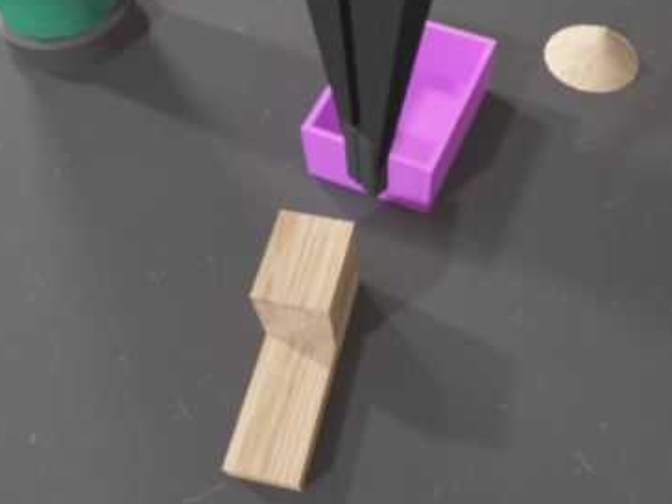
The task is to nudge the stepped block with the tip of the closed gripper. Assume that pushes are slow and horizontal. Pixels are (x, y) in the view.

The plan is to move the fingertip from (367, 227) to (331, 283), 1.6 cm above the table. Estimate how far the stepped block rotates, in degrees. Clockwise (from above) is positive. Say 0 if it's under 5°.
0
